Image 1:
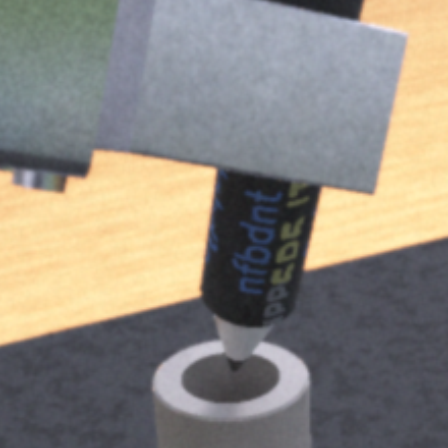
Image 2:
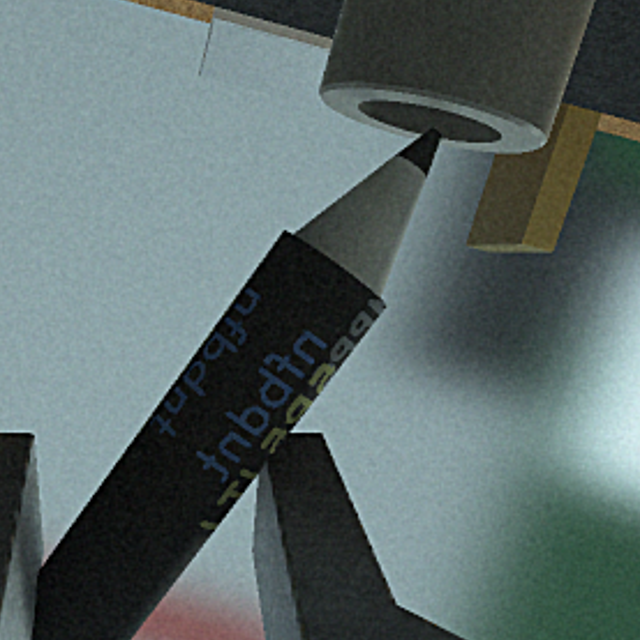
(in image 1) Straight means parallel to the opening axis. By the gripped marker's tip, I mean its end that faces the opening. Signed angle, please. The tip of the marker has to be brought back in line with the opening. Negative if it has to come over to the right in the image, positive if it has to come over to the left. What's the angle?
-9°
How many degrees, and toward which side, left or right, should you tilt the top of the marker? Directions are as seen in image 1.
9 degrees, left
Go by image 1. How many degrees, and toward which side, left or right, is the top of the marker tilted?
9 degrees, right
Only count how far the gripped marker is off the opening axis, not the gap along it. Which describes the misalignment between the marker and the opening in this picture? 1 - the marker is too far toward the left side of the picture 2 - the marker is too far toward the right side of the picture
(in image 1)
2
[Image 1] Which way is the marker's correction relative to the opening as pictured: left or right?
Left
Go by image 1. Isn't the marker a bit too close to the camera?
No
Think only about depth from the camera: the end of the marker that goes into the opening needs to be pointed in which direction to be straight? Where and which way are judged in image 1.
Toward the camera
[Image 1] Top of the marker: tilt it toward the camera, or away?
Away
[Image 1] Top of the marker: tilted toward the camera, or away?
Toward
